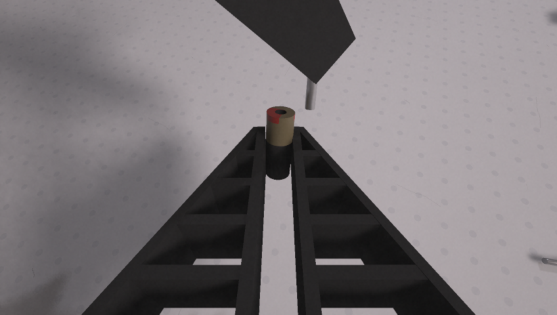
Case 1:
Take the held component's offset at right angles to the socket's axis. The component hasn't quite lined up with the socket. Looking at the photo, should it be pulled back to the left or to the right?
It should be pulled back to the left.

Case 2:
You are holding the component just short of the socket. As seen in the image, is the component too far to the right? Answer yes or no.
Yes

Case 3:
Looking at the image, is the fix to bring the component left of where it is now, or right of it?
The fix is to bring it left.

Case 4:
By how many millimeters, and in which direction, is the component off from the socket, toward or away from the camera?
3.5 mm away from the camera
